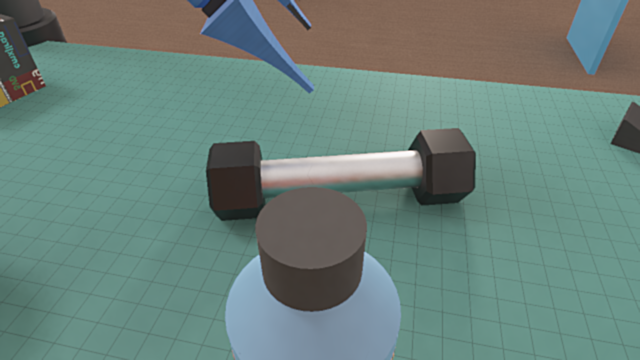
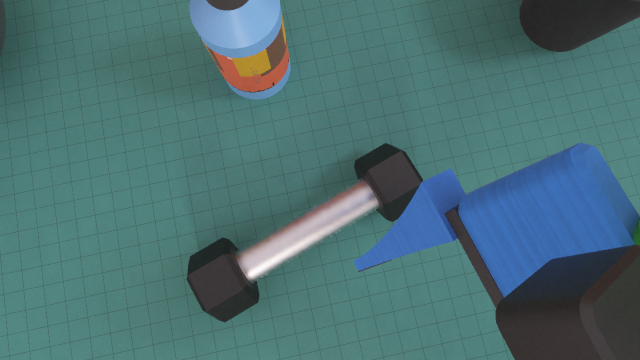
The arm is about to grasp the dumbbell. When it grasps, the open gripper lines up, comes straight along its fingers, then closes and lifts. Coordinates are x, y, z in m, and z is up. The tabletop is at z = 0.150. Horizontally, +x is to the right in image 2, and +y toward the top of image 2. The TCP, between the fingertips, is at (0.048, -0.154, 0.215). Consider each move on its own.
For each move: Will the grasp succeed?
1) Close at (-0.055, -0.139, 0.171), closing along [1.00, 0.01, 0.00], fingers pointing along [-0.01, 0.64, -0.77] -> No
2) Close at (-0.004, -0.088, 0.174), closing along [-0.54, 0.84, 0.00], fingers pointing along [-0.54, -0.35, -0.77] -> Yes
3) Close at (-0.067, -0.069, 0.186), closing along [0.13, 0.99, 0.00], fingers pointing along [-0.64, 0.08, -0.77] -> No
